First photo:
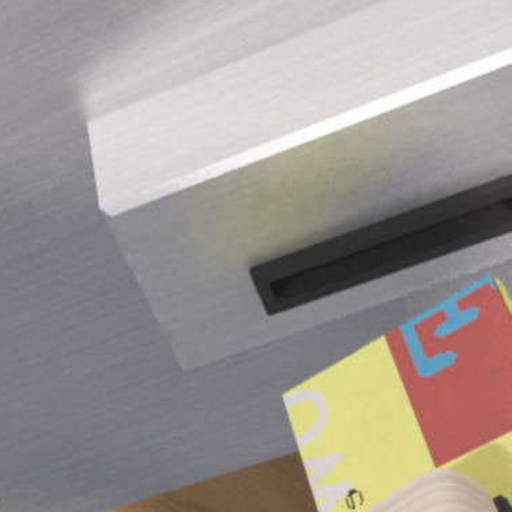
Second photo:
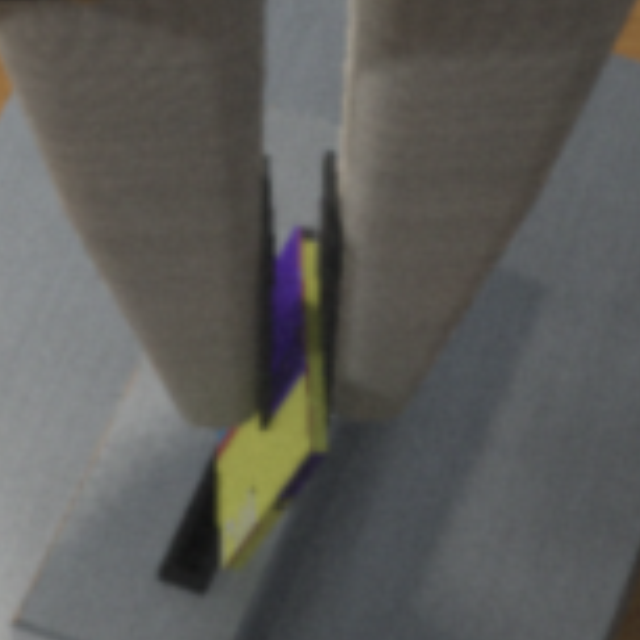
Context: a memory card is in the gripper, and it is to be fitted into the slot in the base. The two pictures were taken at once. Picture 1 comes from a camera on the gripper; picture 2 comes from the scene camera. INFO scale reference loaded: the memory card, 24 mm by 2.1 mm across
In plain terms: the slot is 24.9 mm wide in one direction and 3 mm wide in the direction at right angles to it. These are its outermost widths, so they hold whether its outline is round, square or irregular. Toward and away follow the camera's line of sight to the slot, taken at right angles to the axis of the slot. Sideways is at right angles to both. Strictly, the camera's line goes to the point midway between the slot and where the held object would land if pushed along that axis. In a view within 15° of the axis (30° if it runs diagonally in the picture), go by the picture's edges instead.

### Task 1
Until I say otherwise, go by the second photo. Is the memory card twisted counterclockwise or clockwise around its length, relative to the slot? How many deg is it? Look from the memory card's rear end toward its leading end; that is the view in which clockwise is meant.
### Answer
25° counterclockwise
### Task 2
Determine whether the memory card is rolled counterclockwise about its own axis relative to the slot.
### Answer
yes
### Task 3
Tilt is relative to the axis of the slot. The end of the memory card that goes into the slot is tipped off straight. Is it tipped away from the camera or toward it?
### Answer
away
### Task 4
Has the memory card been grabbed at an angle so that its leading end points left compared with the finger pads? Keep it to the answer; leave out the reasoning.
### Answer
yes
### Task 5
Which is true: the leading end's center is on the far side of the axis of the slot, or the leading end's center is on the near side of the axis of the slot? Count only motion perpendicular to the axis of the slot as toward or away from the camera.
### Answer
near side
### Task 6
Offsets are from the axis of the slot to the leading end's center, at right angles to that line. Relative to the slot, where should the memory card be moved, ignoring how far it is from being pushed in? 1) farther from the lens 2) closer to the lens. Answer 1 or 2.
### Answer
1
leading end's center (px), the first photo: (385, 339)
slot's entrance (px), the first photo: (390, 251)
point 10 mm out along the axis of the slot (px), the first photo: (420, 315)
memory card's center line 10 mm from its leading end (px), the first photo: (420, 431)
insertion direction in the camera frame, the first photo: [0.00, -0.60, 0.80]
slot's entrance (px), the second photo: (226, 481)
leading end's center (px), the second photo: (227, 467)
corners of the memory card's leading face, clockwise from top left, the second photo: (213, 366), (232, 367), (240, 570), (221, 569)
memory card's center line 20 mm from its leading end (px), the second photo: (277, 390)
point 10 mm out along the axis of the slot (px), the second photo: (226, 435)
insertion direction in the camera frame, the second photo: [0.04, 0.38, 0.92]
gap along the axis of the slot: 0.0100 m
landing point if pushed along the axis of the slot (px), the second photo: (227, 512)
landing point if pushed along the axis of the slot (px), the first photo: (358, 275)
